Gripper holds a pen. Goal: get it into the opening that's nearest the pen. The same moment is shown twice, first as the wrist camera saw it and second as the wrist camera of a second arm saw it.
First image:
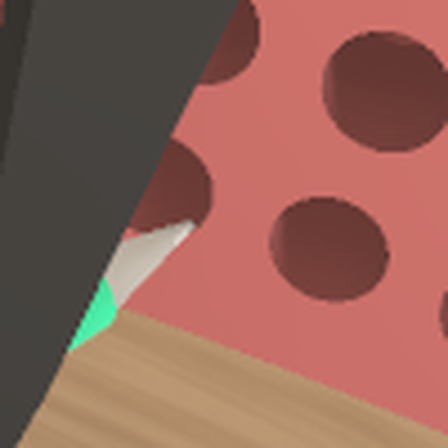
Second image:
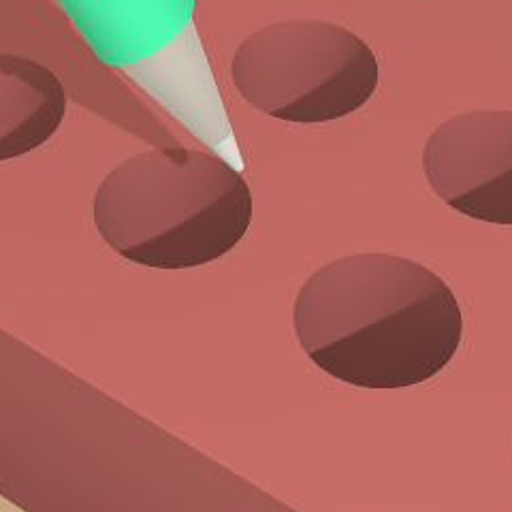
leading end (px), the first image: (191, 224)
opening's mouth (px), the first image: (154, 186)
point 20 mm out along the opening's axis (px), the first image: (114, 261)
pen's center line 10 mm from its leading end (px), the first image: (139, 256)
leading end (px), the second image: (239, 168)
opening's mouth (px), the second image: (172, 206)
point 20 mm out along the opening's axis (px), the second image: (167, 73)
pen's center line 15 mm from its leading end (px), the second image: (168, 62)
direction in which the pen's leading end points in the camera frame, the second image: [0.46, 0.63, 0.63]
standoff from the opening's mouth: 9 mm
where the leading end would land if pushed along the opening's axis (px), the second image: (238, 223)
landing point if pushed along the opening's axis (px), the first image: (206, 191)

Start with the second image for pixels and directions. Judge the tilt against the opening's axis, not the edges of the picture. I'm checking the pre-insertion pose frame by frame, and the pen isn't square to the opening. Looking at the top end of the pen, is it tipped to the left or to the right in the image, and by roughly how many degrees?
To the left, about 28°

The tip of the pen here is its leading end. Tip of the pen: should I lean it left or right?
Left.

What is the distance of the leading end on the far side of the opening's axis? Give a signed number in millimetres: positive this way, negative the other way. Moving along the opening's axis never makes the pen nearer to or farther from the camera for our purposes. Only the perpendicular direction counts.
-3

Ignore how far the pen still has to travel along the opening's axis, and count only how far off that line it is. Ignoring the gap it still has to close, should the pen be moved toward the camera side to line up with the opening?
No

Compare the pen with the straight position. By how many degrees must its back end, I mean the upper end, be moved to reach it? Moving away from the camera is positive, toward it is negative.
-9°

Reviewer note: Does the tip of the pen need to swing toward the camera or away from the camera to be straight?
The tip needs to swing 9° away from the camera.

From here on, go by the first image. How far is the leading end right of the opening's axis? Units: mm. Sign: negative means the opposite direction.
7

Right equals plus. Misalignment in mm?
7 mm
